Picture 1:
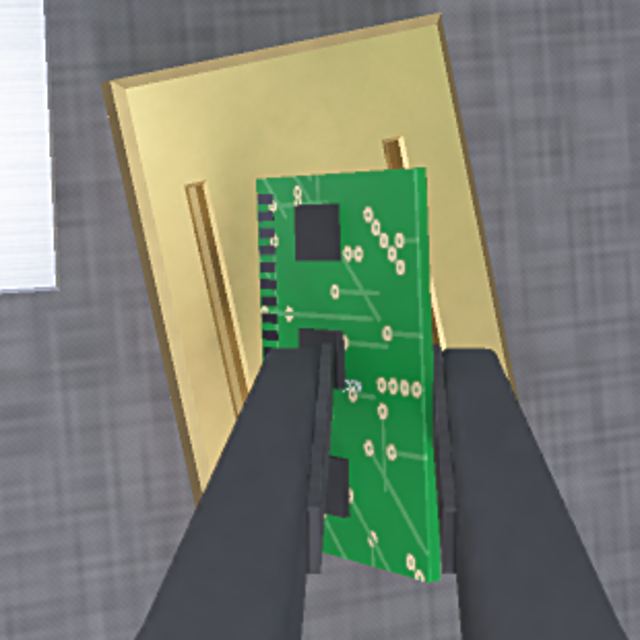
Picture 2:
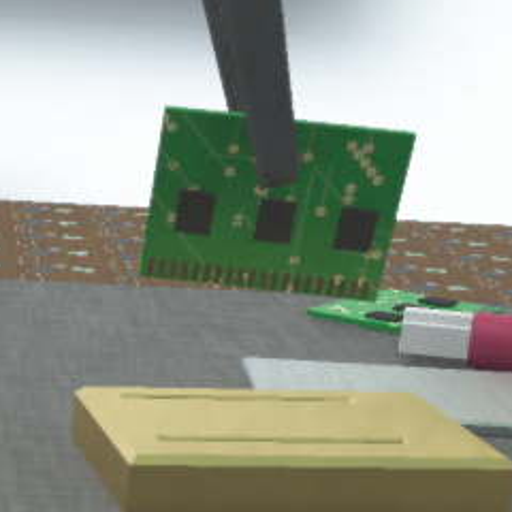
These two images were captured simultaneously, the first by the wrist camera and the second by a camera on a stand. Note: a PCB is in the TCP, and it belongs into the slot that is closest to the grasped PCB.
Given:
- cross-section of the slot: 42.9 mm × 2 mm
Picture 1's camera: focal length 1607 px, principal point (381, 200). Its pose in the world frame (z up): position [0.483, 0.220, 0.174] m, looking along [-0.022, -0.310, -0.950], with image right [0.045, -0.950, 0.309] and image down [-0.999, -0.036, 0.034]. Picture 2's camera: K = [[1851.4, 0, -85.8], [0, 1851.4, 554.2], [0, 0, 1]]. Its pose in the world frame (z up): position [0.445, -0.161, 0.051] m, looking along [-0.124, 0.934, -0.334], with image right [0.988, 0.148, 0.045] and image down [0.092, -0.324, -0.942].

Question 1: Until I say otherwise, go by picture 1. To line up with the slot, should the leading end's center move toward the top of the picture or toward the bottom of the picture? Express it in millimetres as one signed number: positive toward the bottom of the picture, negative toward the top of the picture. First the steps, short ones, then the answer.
Leading end at (267, 357), slot at (231, 346)
Gap along the axis ≈ 20.3 mm
Pushed straight in, it lands at (229, 337)
Its miss has a component of 8.7 px toward the top of the picture
Scale that way ≈ 7.61 px/mm
Offset = 8.7 / 7.61 = 1.1 mm
Answer: 1.1
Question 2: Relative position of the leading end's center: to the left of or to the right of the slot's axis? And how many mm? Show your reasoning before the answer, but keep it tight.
Leading end at (267, 357), slot at (231, 346)
Gap along the axis ≈ 20.3 mm
Pushed straight in, it lands at (229, 337)
Its miss has a component of 1.5 px to the left
Scale that way ≈ 7.49 px/mm
Offset = 1.5 / 7.49 = 0.2 mm
Answer: 0.2 mm left
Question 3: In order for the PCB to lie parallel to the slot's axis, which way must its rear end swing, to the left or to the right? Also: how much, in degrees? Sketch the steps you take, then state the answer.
Leading end at (267, 357)
30 mm back along its center line: (416, 373)
If it were straight, that would be at (338, 395)
The difference has a component of 82.0 px to the right
At about 9.31 px/mm, that's 82.0 / 9.31 = 8.8 mm
Its rear end leans asin(8.8 / 30) = 17° that way, so its leading end points to the left
Answer: 17° left
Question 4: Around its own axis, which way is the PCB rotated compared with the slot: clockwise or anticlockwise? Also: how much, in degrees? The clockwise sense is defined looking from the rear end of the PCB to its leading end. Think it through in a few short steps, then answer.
Across its leading end, its midline runs from (261, 180) to (273, 534)
Matched to the slot, that would run from (230, 184) to (303, 525)
So it's rolled about 12° clockwise
Answer: 12° clockwise
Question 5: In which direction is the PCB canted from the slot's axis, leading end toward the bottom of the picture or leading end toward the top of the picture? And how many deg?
3° down
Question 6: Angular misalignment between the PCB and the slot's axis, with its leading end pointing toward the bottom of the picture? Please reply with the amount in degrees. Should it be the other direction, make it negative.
3
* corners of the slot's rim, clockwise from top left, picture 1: (188, 188), (203, 184), (272, 500), (258, 504)
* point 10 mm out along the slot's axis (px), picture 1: (248, 355)
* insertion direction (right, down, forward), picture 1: [-0.31, -0.03, 0.95]
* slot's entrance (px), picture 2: (238, 397)
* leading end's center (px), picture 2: (256, 287)
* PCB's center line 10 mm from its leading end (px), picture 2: (266, 237)
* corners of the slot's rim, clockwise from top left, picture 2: (122, 394), (349, 398), (353, 400), (124, 397)
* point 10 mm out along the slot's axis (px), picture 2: (244, 344)
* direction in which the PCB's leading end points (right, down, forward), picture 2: [-0.07, 0.80, 0.60]
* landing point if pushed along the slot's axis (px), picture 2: (244, 397)
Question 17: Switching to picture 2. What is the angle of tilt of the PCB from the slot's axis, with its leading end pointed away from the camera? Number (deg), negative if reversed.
17
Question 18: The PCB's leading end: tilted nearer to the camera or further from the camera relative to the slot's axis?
further
